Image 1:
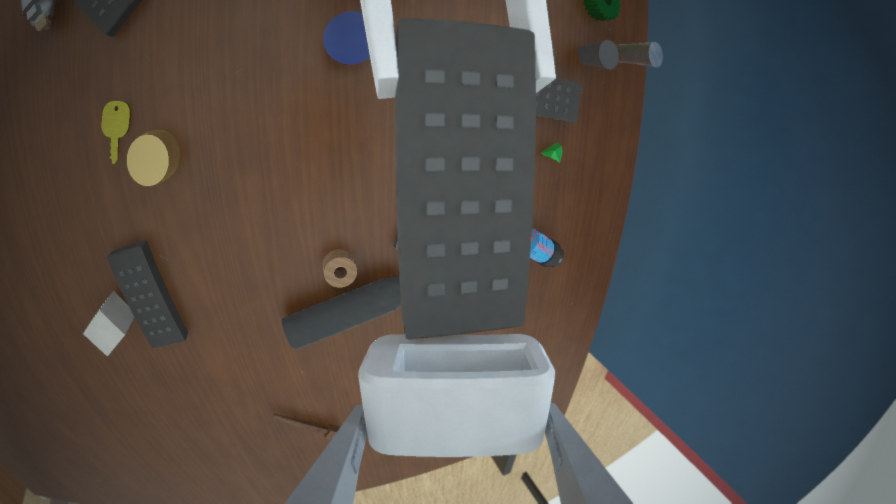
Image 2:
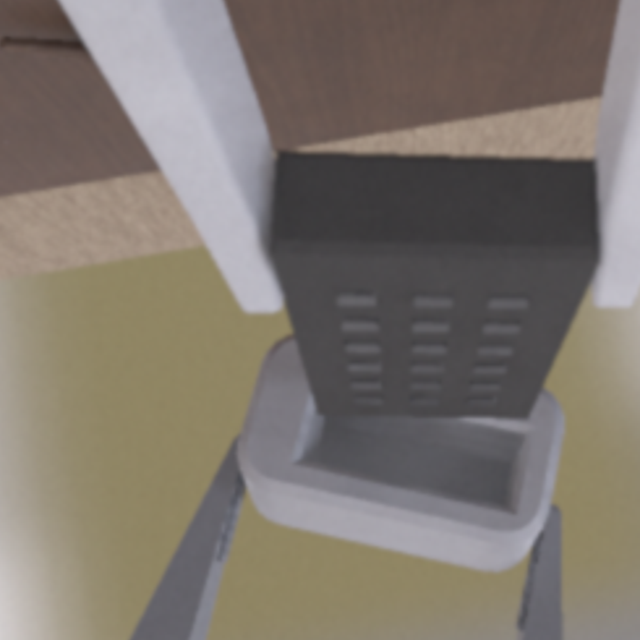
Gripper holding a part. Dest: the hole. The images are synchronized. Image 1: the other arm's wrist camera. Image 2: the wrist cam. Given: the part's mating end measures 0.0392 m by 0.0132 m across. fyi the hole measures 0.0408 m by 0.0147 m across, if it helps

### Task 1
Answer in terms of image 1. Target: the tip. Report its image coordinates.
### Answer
(462, 325)

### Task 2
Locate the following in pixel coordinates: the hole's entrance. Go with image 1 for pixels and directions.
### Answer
(464, 357)

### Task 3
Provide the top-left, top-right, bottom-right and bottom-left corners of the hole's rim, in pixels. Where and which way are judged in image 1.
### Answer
(403, 346), (523, 345), (532, 367), (397, 368)

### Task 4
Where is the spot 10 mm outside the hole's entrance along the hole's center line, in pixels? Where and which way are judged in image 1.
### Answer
(465, 329)

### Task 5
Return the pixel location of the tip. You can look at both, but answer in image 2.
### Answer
(423, 384)

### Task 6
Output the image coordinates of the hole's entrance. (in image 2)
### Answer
(414, 444)

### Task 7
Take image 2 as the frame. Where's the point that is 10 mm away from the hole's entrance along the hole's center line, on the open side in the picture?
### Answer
(415, 429)

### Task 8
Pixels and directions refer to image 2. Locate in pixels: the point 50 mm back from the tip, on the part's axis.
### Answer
(429, 308)

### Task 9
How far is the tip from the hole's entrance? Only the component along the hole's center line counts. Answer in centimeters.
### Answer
0.66 cm

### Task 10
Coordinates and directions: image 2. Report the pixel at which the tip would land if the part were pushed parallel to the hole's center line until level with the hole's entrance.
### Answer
(422, 394)

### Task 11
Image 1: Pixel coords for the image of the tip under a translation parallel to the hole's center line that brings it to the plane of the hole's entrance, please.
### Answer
(462, 343)

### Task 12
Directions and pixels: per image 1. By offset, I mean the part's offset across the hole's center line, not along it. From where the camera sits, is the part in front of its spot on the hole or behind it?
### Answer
behind

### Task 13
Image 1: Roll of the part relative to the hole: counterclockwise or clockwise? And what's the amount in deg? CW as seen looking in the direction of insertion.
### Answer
Counterclockwise, 12°

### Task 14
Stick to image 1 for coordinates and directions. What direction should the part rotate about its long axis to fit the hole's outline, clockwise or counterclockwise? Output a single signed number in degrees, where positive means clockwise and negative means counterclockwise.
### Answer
12

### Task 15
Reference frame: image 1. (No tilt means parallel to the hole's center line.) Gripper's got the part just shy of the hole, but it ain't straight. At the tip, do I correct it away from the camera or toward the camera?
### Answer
Toward

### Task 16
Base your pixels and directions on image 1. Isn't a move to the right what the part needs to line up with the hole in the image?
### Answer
Yes

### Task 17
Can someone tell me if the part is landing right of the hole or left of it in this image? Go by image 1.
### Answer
It's landing left of it.

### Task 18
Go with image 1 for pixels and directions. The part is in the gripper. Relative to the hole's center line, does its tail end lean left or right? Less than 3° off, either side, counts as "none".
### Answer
none

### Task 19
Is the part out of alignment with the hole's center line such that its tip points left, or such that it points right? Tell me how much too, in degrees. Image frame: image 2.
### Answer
Right, 1°

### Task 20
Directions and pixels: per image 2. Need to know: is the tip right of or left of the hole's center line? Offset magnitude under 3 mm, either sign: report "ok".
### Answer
ok

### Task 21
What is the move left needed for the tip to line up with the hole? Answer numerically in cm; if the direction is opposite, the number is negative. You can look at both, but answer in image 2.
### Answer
0.06

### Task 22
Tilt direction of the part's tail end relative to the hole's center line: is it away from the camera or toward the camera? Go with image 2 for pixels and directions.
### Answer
Toward
